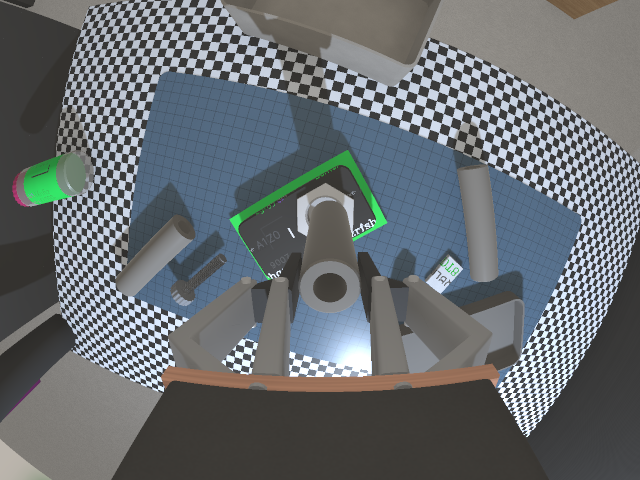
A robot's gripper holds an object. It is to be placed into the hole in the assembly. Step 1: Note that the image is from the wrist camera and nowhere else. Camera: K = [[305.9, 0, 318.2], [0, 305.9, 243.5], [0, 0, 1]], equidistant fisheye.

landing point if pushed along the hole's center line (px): (329, 215)

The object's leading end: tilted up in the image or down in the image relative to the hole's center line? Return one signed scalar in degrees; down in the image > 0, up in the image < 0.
-6

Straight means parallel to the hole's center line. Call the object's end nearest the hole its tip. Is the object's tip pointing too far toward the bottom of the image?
No
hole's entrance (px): (325, 215)
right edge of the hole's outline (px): (343, 215)
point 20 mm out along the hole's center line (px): (325, 220)
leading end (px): (329, 218)

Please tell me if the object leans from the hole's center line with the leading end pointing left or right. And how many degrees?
0 degrees
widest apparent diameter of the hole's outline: 36 px
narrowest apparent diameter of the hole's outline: 36 px
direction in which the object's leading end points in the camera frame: [0.03, -0.38, 0.93]
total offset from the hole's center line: 3.5 mm
